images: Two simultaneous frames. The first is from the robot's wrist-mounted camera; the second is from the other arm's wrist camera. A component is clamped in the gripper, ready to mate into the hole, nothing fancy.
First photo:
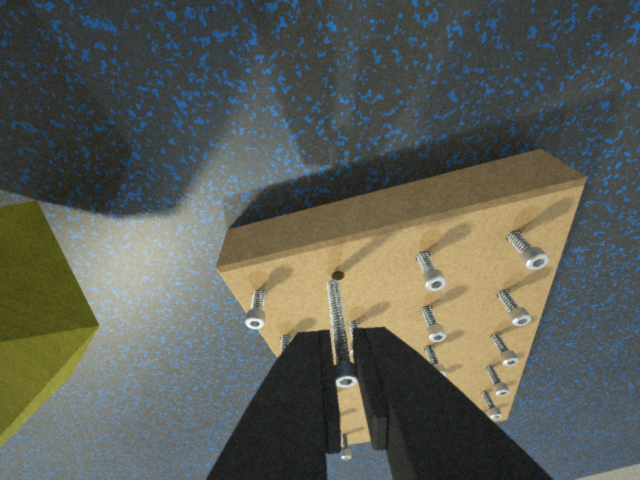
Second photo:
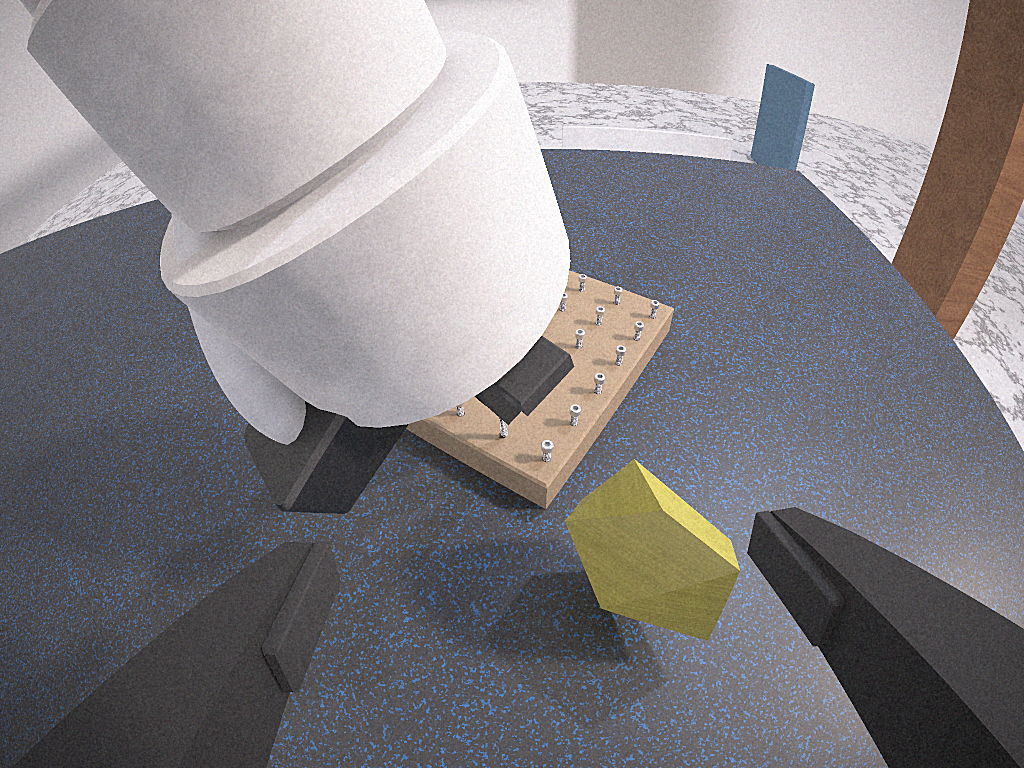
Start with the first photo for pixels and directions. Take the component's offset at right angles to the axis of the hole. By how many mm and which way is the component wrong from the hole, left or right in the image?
1.6 mm left
